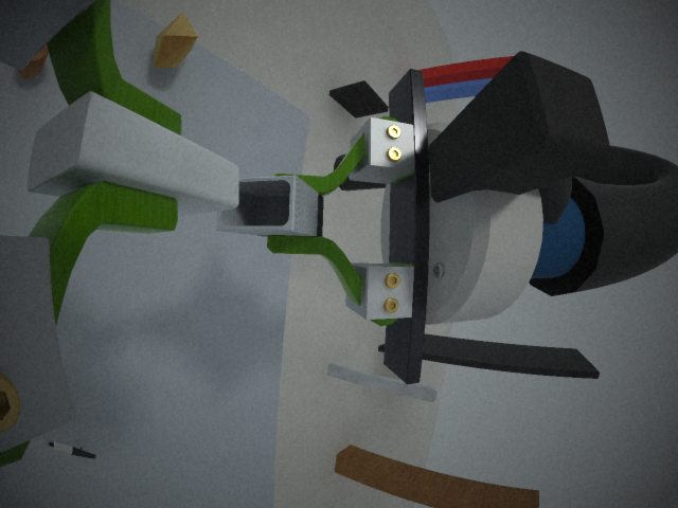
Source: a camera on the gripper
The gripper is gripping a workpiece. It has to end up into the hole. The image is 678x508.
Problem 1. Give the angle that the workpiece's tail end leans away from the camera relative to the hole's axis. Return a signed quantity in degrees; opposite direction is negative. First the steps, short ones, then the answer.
Tip at [205, 191]
30 mm back along its center line: [107, 161]
If it were straight, that would be at [109, 161]
The difference has a component of 1.6 px away from the camera
At about 3.12 px/mm, that's 1.6 / 3.12 = 0.5 mm
Its tail end leans asin(0.5 / 30) = 1° that way, so its tip points towards the camera
Answer: 1

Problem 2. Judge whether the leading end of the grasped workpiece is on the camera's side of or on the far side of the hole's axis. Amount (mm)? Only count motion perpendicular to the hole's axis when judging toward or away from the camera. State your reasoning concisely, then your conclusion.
Tip at [205, 191], hole at [253, 203]
Gap along the axis ≈ 10.3 mm
Pushed straight in, it lands at [227, 198]
Its miss has a component of 26.4 px away from the camera
Scale that way ≈ 3.21 px/mm
Offset = 26.4 / 3.21 = 8.2 mm
Answer: Far side, 8.2 mm

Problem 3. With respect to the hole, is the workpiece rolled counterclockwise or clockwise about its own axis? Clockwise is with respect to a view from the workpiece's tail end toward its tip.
Counterclockwise

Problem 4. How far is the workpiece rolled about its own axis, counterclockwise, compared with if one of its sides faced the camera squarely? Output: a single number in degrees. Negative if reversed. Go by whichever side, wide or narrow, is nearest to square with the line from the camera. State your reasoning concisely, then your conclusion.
Across its tip, its midline runs from [205, 213] to [206, 170]
Square to the camera, that would run from [199, 212] to [212, 170]
So it's rolled about 22° counterclockwise
Answer: 22

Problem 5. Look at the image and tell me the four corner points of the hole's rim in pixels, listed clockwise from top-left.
[222, 183], [290, 179], [288, 226], [219, 226]

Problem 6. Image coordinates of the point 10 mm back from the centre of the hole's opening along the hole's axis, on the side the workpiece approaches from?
[234, 197]

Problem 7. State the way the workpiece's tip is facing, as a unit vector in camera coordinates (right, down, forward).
[0.20, 0.02, 0.98]
